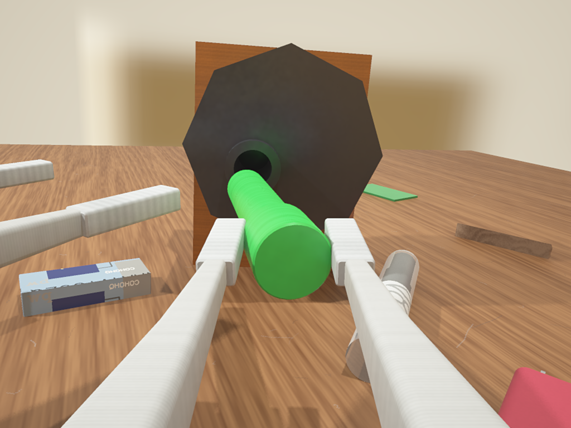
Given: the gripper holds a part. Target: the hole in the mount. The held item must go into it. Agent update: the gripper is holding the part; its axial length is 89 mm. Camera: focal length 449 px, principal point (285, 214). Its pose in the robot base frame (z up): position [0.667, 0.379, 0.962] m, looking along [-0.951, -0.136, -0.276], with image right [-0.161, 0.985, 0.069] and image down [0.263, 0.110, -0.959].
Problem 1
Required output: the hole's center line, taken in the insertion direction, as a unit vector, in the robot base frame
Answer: [-0.98, -0.22, 0.00]
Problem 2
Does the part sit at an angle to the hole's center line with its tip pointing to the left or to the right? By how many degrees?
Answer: 9 degrees left
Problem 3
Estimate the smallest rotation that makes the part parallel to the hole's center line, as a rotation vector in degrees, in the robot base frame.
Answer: [0, 1, -9]
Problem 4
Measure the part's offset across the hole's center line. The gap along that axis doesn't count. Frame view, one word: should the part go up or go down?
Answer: up
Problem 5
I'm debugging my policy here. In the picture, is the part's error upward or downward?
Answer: Downward
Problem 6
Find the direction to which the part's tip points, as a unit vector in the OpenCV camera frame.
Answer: [-0.22, -0.27, 0.94]
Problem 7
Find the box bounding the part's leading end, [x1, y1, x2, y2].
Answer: [227, 170, 264, 206]
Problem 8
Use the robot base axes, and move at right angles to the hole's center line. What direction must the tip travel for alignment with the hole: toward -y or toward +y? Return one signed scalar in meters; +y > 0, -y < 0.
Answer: +0.002
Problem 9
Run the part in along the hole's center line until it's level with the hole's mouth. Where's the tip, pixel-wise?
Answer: (246, 185)
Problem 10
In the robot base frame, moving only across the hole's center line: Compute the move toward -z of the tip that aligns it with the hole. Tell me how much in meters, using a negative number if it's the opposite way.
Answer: -0.008
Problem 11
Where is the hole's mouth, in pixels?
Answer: (252, 168)
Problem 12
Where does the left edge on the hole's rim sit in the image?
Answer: (233, 169)
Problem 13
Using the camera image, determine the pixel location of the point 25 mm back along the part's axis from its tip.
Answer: (255, 202)
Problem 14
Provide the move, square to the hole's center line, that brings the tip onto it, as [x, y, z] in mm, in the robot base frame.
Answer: [-0.5, 2.3, 7.7]
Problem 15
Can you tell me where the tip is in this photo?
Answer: (246, 188)
